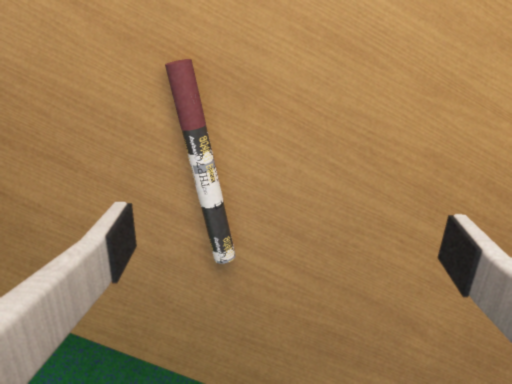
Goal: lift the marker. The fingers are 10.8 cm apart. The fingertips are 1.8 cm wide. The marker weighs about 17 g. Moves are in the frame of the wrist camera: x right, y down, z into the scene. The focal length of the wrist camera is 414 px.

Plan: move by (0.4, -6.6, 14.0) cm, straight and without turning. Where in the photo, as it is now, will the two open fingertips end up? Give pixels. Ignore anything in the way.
(200, 113) and (356, 119)

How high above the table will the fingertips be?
-1.8 cm

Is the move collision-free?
No.
